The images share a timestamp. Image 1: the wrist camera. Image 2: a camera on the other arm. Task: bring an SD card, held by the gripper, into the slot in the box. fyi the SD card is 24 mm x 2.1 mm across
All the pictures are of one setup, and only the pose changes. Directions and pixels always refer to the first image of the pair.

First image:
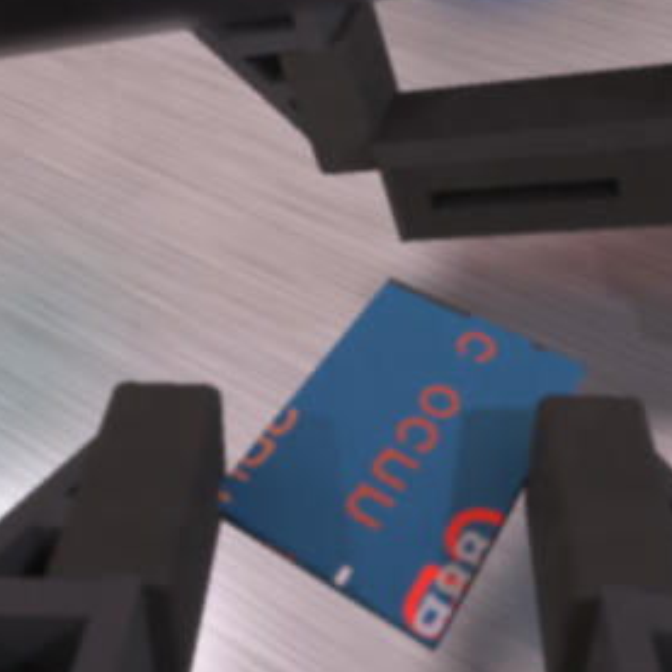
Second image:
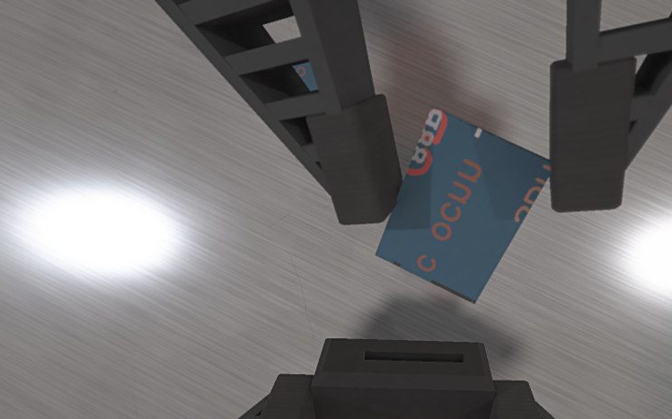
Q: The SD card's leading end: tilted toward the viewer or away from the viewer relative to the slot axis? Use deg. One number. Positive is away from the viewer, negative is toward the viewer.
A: -7

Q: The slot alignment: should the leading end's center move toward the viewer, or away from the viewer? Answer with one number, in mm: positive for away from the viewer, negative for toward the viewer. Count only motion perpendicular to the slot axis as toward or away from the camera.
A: -1.6
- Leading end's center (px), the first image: (484, 324)

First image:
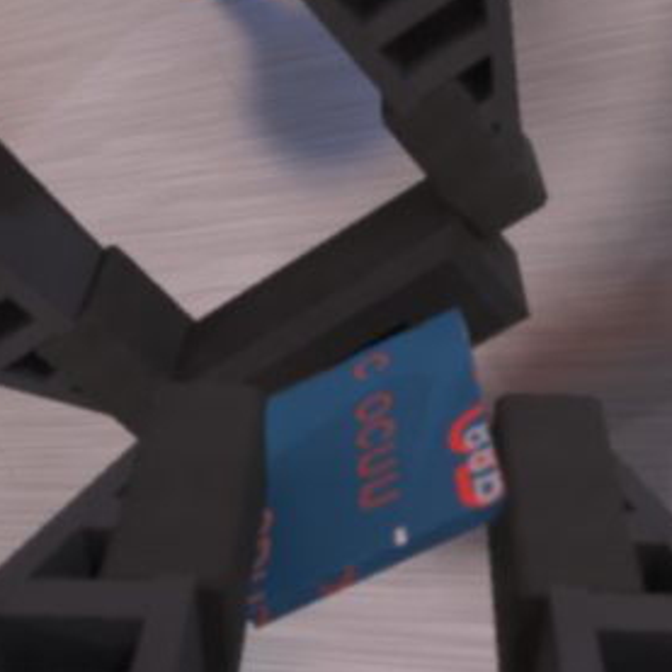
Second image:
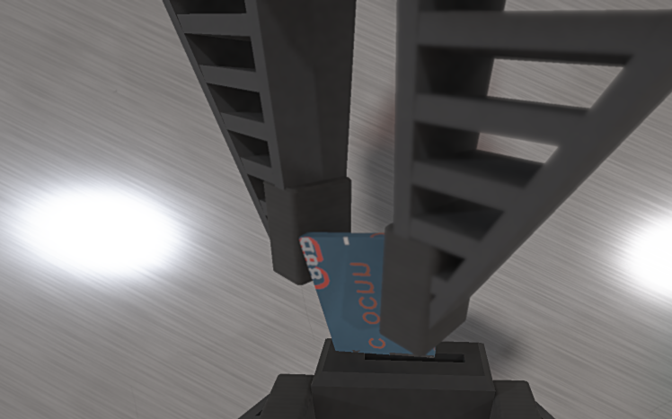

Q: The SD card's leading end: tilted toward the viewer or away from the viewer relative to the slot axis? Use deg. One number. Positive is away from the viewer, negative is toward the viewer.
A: 9

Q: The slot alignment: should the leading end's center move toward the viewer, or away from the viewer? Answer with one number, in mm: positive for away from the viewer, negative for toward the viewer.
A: 6.0
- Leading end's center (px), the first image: (365, 358)

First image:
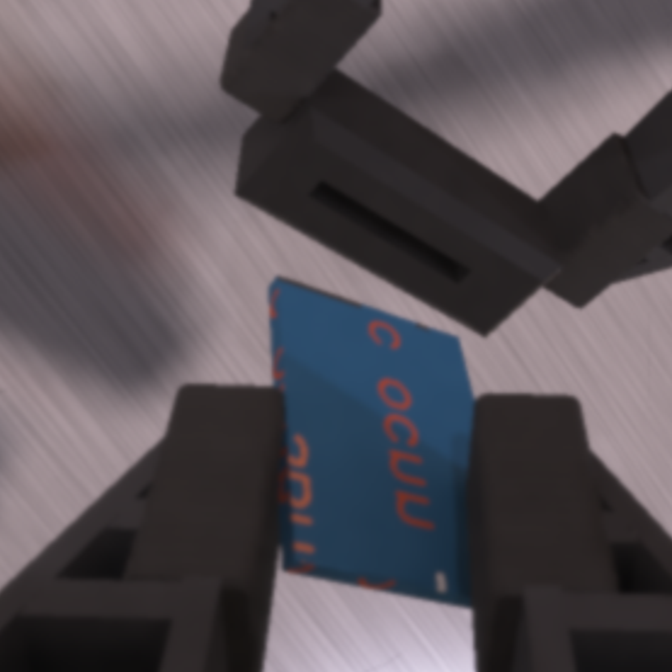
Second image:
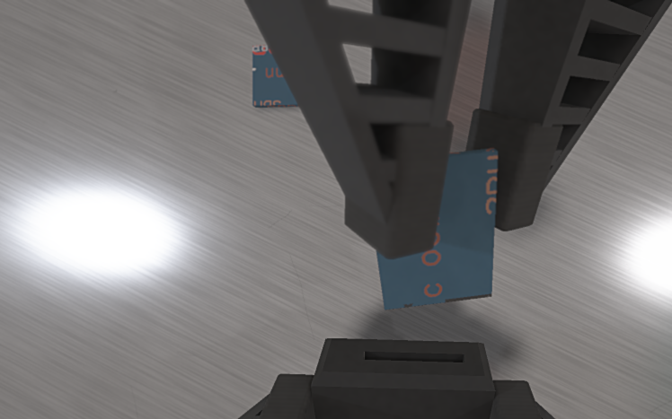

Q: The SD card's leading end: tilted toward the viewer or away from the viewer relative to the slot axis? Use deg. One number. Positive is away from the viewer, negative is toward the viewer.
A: -4

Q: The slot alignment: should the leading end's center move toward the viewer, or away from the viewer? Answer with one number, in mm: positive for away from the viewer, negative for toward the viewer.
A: 2.9
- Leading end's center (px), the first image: (367, 311)
